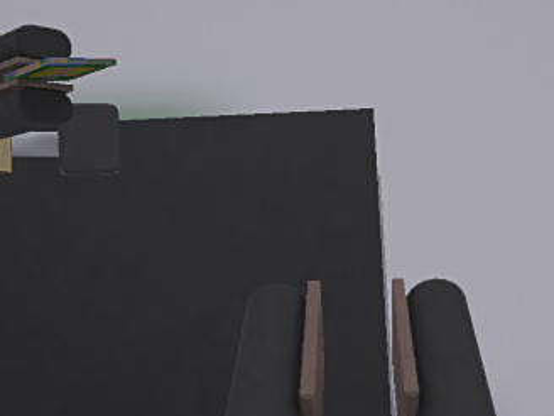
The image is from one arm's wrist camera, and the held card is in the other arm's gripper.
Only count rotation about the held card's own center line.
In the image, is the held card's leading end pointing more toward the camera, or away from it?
Toward
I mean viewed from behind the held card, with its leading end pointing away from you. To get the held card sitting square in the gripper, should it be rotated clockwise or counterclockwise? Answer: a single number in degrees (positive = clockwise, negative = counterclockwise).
-8
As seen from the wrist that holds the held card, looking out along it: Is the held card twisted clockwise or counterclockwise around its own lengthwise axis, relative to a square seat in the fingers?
Clockwise
